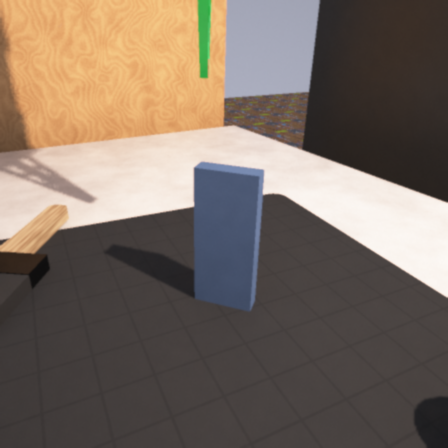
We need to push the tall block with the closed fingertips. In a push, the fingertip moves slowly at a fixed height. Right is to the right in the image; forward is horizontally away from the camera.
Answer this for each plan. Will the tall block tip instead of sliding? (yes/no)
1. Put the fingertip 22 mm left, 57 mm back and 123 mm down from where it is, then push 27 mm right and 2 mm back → no
